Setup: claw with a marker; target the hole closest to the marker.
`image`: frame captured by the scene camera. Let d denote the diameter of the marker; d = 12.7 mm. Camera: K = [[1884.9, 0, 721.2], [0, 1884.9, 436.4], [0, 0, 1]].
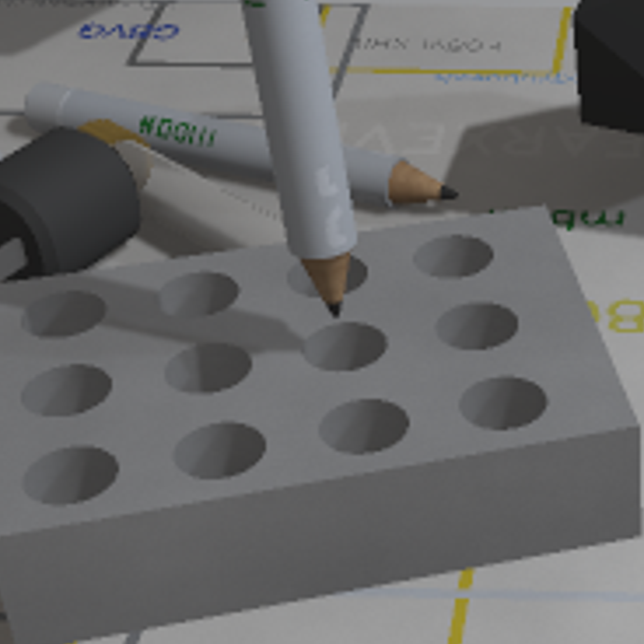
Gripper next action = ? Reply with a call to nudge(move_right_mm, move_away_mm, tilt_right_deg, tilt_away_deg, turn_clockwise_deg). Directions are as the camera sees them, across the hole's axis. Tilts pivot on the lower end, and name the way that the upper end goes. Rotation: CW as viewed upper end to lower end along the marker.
nudge(0.8, 2.0, 2, -5, 0)
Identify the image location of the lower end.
(336, 316)
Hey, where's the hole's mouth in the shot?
(344, 346)
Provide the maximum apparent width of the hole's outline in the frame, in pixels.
86 px
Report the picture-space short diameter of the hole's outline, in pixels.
49 px
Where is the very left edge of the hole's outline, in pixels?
(301, 352)
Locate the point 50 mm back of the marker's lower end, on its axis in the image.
(290, 67)
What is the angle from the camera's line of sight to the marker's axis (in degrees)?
61°
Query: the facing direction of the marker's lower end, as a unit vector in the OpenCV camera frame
[0.04, 0.83, 0.55]
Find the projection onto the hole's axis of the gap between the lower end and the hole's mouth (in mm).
8.6 mm
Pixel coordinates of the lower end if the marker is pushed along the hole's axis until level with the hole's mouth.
(341, 353)
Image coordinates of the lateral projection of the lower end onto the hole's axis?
(339, 309)
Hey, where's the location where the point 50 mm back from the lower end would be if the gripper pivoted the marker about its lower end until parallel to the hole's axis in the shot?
(302, 77)
